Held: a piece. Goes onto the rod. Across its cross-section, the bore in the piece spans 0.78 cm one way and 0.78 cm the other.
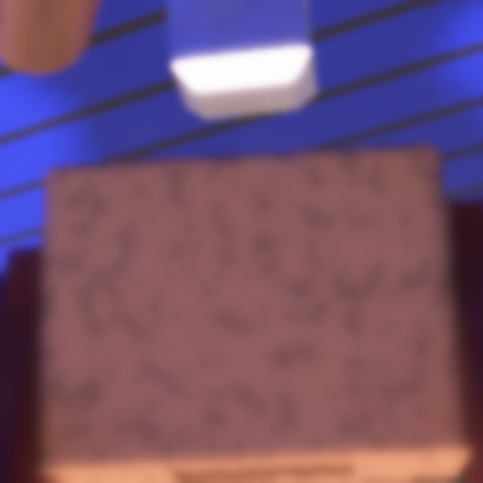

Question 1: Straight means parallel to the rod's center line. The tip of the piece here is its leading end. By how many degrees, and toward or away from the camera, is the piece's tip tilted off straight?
3.2 degrees, toward the camera.
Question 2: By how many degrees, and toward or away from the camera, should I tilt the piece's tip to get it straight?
3.2 degrees, away from the camera.
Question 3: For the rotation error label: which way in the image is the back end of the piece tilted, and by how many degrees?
Left, 2.7°
